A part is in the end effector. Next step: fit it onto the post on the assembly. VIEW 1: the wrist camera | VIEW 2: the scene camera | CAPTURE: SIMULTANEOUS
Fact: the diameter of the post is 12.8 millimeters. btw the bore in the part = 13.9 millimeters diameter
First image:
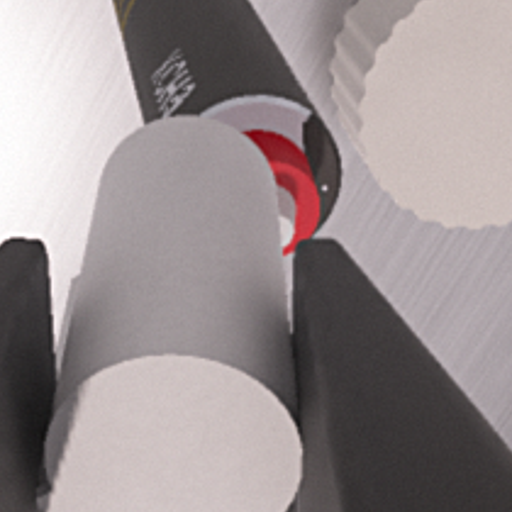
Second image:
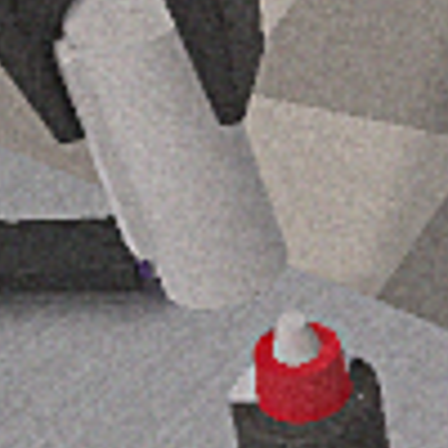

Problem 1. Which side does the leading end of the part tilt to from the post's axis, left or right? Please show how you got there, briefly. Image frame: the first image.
Leading end at (187, 198)
30 mm back along its center line: (178, 363)
If it were straight, that would be at (237, 362)
The difference has a component of 55.3 px left
At about 13.28 px/mm, that's 55.3 / 13.28 = 4.2 mm
Its rear end leans asin(4.2 / 30) = 8° that way, so its leading end points right
Answer: right
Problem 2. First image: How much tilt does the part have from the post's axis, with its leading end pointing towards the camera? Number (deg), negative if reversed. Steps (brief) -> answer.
Leading end at (187, 198)
30 mm back along its center line: (178, 363)
If it were straight, that would be at (237, 362)
The difference has a component of 16.4 px closer to the camera
At about 11.12 px/mm, that's 16.4 / 11.12 = 1.5 mm
Its rear end leans asin(1.5 / 30) = 3° that way, so its leading end points farther from the camera
Answer: -3
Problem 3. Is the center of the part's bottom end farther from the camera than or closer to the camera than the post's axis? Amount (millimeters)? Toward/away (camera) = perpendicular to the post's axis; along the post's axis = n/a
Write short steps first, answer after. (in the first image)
The first image: leading end at (187, 198), post at (274, 233)
The second image: leading end at (226, 269), post at (291, 320)
Let g be the gap along the axis, d the offset away from the first image's camera, and s the offset to the right in the first image
s ≈ -6.9 mm
In the first image it looks -6.3 mm out along the axis: 0.48 g + 0.88 d + 0.05 s = -6.3
In the second image it looks 8.0 mm out along the axis: 0.77 g - 0.63 d + 0.03 s = 8.0
Solving: g = 3.5 mm, d = -8.7 mm
Answer: 8.7 mm closer
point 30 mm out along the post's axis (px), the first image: (343, 393)
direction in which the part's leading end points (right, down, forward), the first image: [0.00, -0.33, 0.94]
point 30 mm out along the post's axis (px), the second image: (260, 139)
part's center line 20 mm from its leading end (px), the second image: (182, 150)
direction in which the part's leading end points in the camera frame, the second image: [0.19, 0.70, 0.69]
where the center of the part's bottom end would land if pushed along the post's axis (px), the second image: (230, 289)
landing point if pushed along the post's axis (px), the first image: (182, 183)
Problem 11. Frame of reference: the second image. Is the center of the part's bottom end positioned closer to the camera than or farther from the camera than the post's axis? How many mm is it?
8.5 mm farther
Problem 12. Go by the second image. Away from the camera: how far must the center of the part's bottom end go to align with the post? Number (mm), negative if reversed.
-8.5
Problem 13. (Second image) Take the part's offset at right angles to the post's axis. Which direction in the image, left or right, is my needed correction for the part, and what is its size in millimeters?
Right, 7.2 mm
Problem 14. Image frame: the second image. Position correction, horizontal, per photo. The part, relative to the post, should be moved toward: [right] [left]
Right
